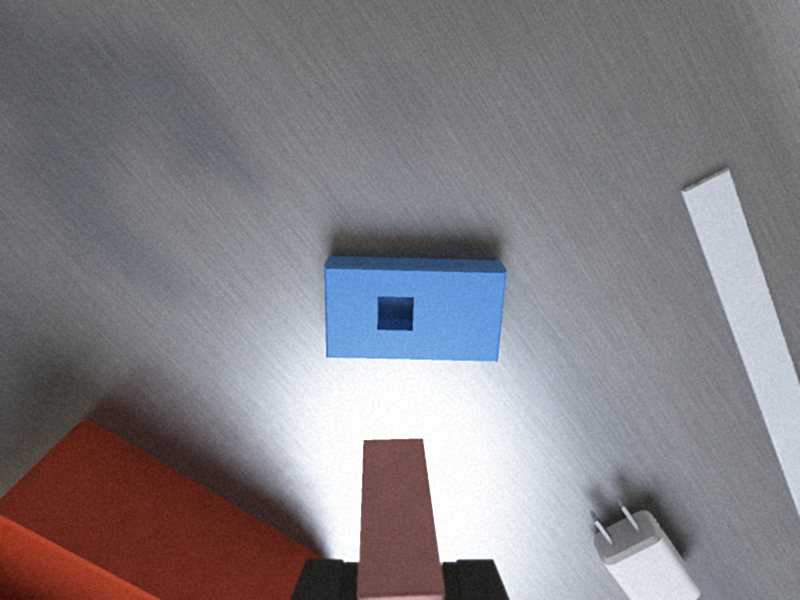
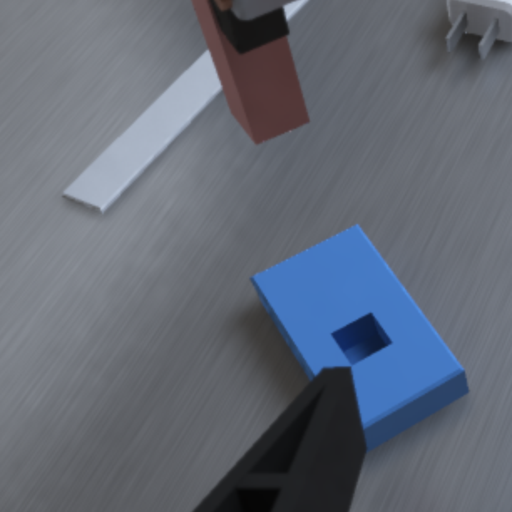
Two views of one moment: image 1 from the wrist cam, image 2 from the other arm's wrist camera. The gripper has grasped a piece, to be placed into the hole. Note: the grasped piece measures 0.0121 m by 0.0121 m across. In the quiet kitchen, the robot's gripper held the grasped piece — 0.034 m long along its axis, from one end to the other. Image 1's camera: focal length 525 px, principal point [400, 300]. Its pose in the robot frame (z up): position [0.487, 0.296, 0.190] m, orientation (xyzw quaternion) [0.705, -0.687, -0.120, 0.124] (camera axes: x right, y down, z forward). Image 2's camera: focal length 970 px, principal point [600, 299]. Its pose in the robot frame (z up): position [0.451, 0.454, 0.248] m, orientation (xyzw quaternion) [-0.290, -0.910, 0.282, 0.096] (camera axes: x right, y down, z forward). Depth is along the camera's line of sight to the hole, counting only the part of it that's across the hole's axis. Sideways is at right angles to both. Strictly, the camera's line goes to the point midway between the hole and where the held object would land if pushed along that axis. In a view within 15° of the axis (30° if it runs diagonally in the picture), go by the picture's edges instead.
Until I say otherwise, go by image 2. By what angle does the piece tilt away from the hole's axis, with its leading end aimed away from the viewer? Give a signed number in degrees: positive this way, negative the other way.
-3

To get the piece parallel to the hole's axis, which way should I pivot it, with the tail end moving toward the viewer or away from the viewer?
Toward

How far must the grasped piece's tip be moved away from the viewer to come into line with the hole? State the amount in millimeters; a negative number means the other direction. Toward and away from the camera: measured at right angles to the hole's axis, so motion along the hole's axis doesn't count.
0

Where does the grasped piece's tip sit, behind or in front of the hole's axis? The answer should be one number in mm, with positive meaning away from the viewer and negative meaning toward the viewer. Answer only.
0

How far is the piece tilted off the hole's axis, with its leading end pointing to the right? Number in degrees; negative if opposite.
-2

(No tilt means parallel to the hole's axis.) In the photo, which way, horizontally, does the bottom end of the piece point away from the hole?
Left
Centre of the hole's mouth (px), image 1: [395, 313]
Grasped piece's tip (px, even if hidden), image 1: [393, 461]
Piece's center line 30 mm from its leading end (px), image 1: [399, 596]
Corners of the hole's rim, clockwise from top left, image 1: [377, 296], [414, 297], [412, 330], [377, 330]
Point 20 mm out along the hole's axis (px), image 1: [394, 336]
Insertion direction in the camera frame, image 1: [0.00, -0.34, 0.94]
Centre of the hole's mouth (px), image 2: [361, 338]
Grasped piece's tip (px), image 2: [270, 119]
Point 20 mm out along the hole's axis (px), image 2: [347, 298]
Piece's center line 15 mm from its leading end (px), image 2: [252, 60]
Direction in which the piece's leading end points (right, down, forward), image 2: [-0.03, 0.62, 0.78]
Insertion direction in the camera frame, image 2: [-0.01, 0.57, 0.82]
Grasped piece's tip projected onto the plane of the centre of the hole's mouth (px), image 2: [354, 341]
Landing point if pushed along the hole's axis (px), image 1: [396, 307]

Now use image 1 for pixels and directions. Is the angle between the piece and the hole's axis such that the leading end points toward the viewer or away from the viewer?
Toward

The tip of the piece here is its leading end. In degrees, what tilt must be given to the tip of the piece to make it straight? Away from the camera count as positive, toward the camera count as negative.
+3°
